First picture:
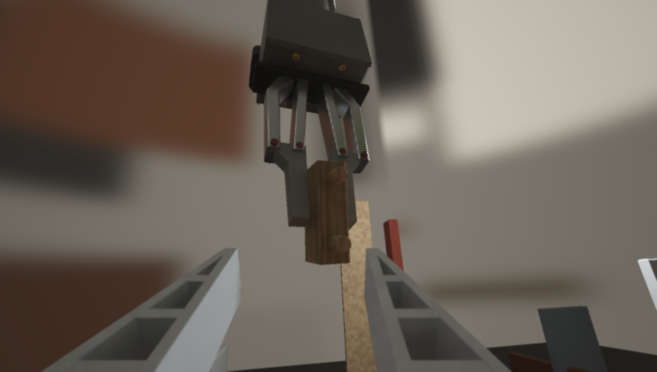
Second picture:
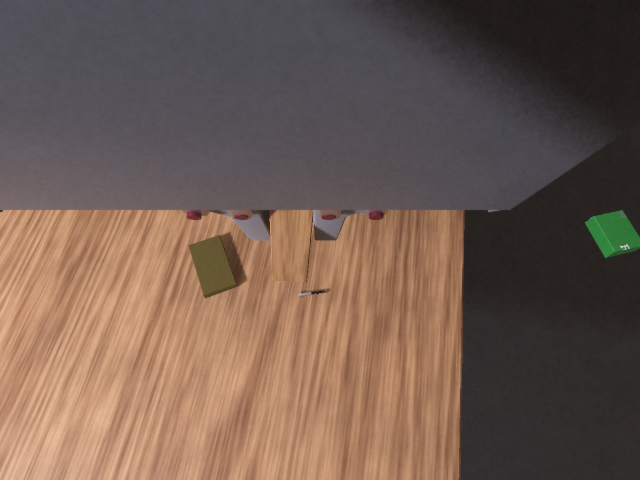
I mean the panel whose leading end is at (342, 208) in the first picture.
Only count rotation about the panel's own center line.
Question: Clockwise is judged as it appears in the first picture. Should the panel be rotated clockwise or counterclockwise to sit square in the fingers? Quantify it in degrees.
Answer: Clockwise, 4°
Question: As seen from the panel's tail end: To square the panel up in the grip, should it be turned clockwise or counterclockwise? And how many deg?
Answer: Counterclockwise, 4°
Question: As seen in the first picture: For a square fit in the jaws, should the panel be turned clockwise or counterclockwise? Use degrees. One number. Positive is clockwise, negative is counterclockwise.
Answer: +4
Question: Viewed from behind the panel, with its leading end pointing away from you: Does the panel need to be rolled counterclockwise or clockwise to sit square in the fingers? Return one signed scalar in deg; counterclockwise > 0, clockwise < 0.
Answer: +4
